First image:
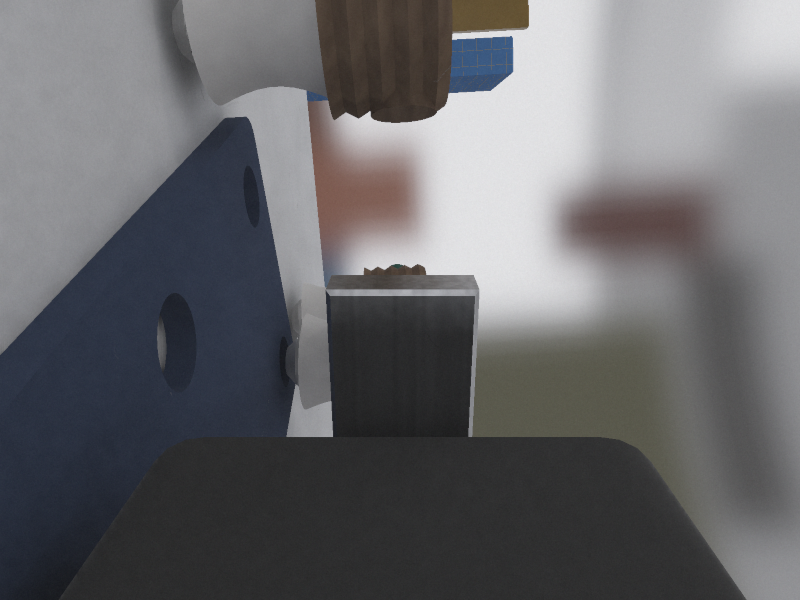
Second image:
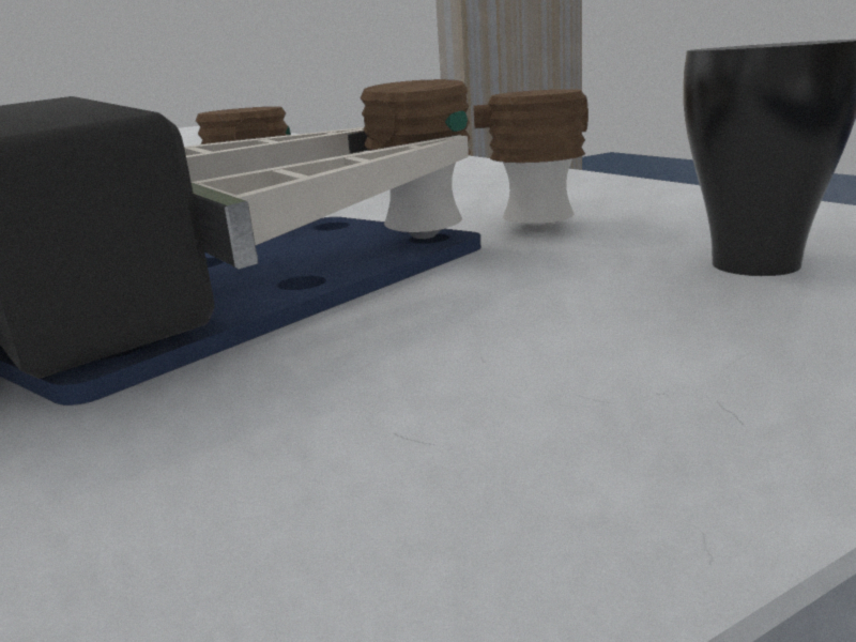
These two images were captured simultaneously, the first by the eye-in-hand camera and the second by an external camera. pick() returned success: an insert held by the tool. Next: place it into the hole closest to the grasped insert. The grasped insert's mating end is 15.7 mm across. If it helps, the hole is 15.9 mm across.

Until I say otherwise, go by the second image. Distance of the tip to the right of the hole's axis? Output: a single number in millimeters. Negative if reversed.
-2
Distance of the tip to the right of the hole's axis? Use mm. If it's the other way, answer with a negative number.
-2
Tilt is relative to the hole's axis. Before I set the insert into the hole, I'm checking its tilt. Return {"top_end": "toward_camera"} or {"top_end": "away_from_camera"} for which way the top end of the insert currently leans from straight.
{"top_end": "toward_camera"}
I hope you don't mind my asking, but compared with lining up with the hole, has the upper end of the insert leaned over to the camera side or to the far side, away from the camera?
Camera side
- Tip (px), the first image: (288, 361)
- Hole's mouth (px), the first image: (284, 361)
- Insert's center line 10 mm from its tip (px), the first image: (320, 361)
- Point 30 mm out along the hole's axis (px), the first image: (380, 354)
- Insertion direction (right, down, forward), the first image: [-1.00, 0.07, -0.02]
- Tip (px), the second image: (424, 235)
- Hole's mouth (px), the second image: (429, 238)
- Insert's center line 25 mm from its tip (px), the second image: (419, 169)
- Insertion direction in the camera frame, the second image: [0.07, 0.94, 0.34]
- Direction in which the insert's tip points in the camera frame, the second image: [0.07, 0.91, 0.40]
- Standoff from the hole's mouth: 1 mm
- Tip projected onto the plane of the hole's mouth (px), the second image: (424, 238)
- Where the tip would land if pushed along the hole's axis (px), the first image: (283, 361)
